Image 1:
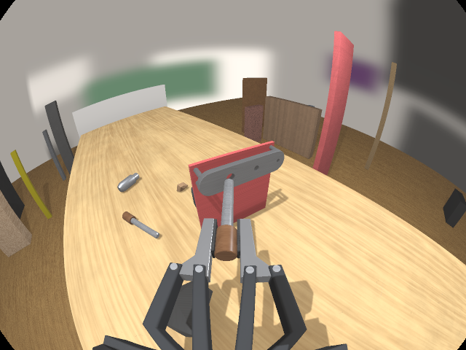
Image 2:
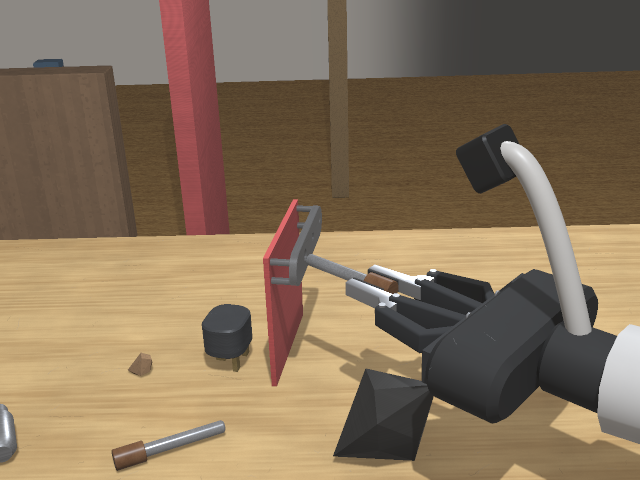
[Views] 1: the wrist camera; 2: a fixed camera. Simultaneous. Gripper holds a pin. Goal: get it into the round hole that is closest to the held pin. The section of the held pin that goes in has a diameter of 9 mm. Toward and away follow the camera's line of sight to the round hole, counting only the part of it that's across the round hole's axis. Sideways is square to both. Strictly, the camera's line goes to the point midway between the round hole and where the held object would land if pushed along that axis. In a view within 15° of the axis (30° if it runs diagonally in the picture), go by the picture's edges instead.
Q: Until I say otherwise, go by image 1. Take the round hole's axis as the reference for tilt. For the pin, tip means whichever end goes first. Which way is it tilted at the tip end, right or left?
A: right

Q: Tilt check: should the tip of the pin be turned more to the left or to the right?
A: left

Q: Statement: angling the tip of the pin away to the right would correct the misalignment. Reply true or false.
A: false

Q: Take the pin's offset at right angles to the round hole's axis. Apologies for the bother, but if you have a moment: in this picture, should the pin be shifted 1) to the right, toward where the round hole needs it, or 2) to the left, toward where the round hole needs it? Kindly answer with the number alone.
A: 1

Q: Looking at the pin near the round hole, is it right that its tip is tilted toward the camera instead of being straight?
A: No

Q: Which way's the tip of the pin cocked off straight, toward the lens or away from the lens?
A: Away

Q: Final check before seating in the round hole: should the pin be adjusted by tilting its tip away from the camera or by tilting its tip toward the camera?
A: It should be adjusted by tilting its tip 18.9° toward the camera.
